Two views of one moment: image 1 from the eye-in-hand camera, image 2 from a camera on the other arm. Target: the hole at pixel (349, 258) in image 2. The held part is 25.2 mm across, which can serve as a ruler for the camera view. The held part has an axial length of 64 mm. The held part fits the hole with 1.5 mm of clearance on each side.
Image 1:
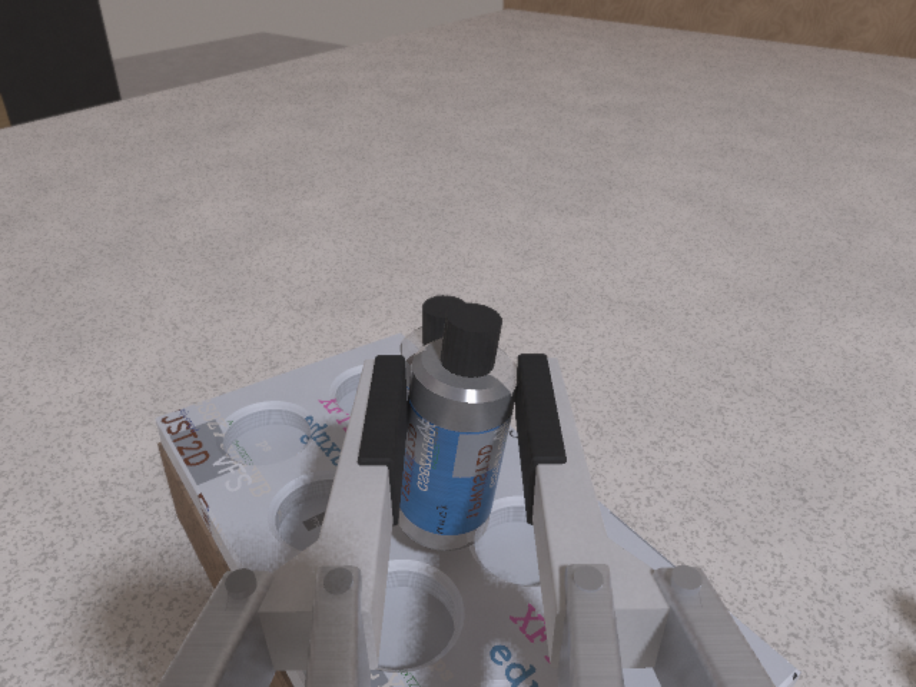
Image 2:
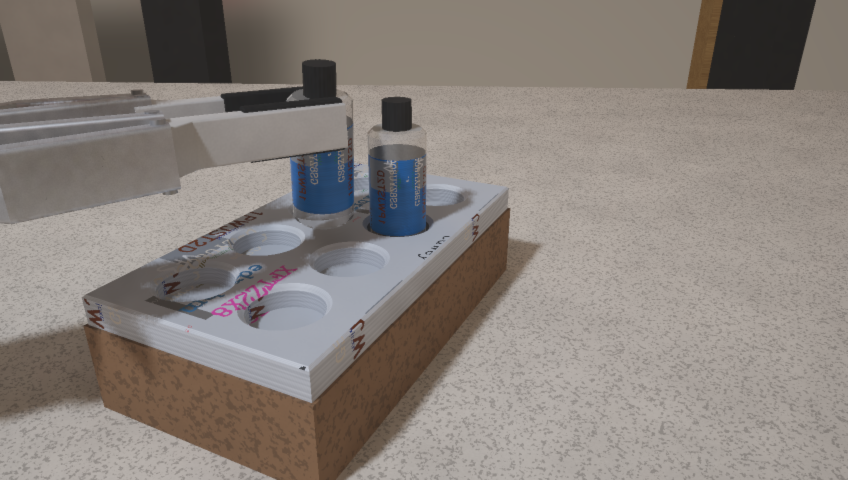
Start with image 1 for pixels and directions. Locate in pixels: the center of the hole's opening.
[524, 538]
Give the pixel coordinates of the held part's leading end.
[441, 518]
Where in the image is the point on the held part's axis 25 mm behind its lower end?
[452, 449]
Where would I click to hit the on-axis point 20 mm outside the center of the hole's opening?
[531, 487]
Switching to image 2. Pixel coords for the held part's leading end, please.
[324, 217]
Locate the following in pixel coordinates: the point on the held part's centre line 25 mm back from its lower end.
[322, 162]
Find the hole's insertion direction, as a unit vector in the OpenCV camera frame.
[0.00, 0.91, 0.41]
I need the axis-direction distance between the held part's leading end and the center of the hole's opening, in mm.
9.2
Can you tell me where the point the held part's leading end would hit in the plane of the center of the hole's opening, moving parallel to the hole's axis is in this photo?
[325, 237]
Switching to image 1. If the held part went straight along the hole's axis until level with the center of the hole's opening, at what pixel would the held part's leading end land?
[441, 541]
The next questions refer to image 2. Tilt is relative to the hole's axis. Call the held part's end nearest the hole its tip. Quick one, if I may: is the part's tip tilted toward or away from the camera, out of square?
Away
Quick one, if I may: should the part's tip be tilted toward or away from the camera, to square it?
Toward
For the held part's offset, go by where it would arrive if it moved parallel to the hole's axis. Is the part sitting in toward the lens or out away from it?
out
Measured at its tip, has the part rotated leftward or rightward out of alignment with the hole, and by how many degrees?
Leftward, 1.7°
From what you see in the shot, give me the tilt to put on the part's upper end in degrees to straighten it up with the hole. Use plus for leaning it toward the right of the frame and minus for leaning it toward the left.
-1.7°
